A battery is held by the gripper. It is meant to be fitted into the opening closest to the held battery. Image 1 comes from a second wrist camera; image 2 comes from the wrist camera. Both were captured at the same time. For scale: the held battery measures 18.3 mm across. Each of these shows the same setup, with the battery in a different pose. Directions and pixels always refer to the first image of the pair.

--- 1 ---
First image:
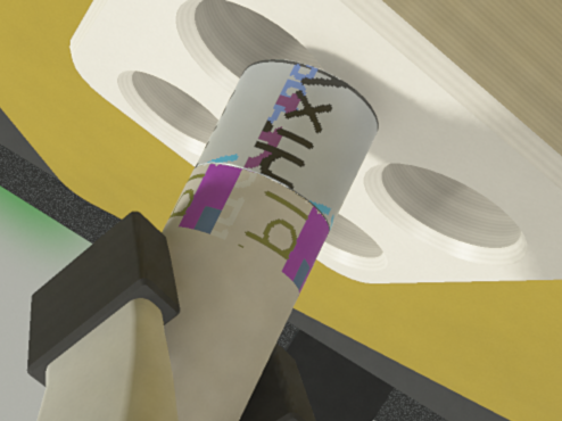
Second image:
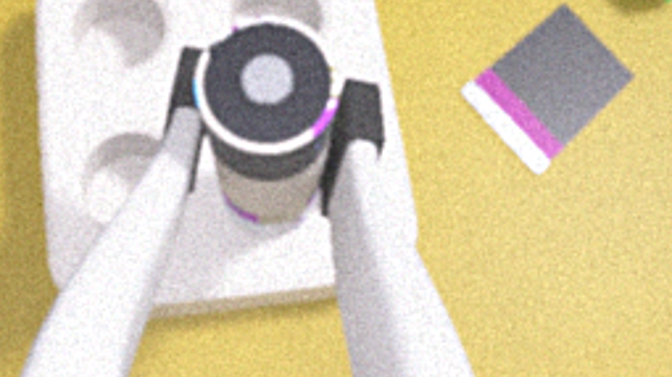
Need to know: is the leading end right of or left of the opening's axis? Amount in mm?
Right, 8.7 mm
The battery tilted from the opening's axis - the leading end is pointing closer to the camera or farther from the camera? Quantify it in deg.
Farther, 2.1°

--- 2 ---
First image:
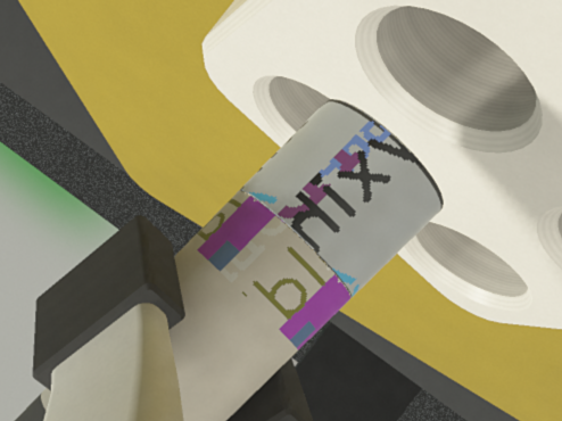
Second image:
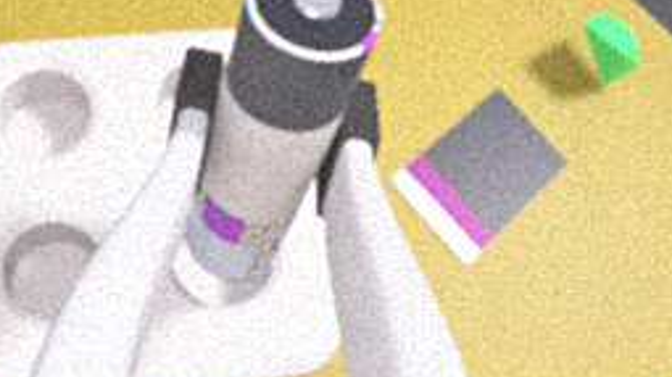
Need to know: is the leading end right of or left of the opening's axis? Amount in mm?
Left, 0.4 mm
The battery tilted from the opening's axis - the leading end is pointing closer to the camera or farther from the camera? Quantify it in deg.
Closer, 9.1°

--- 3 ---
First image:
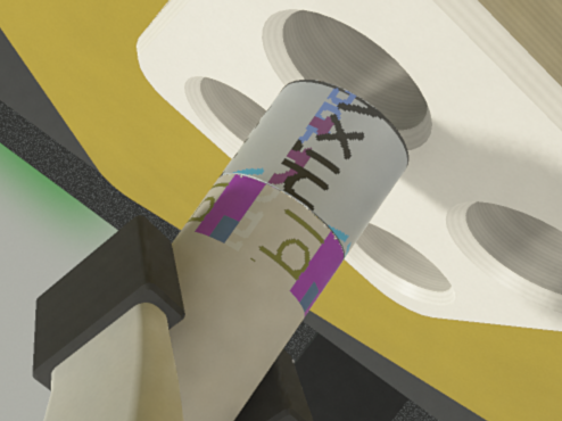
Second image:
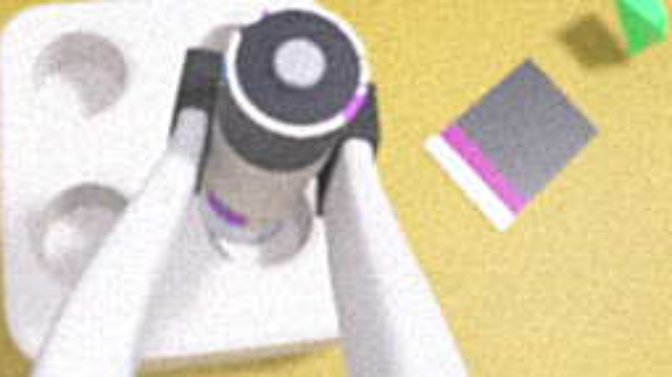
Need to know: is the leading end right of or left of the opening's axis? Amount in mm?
Right, 3.4 mm
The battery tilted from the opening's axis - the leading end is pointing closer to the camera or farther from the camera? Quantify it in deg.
Farther, 2.9°

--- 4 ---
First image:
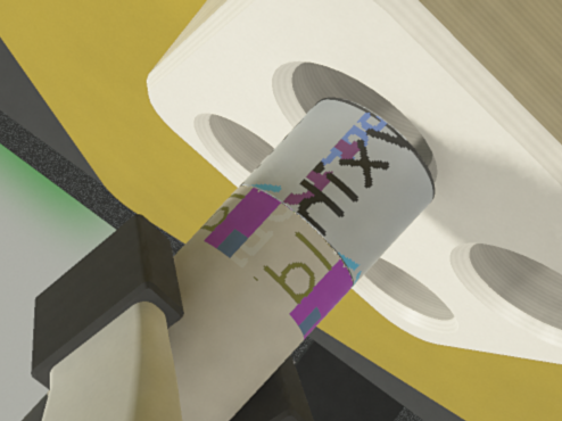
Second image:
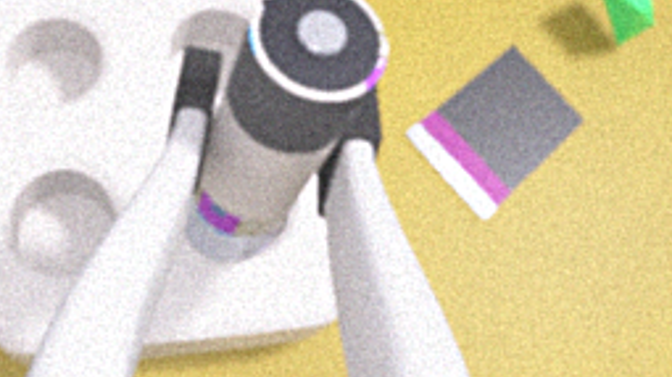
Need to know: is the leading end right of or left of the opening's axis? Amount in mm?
Right, 3.8 mm
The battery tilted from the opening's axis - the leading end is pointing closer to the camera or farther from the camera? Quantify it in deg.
Closer, 1.4°

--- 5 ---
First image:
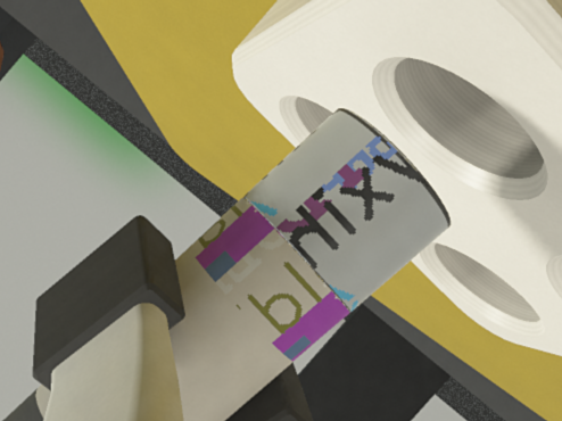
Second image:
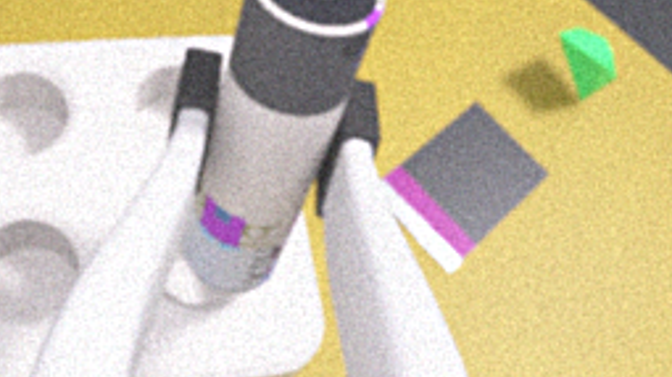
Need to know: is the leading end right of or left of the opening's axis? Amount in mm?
Left, 2.5 mm
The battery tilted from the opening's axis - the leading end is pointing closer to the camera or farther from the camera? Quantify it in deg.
Closer, 9.0°

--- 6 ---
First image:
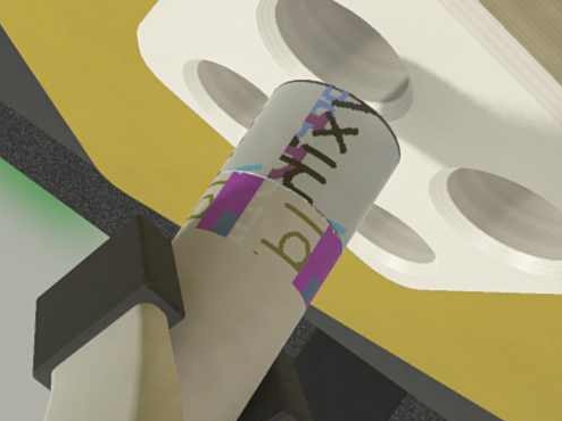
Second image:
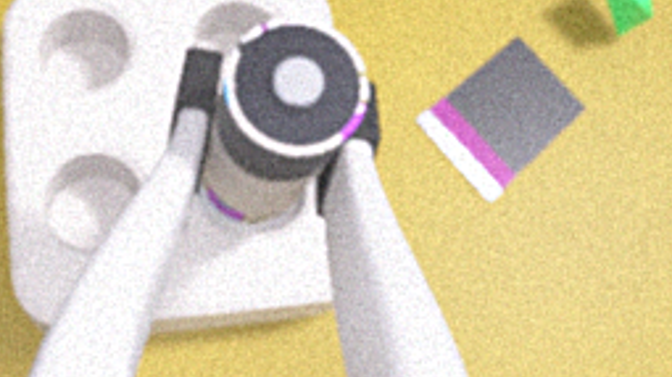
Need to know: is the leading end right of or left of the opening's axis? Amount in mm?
Right, 5.8 mm
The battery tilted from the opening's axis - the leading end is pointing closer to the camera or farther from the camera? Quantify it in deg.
Farther, 5.9°
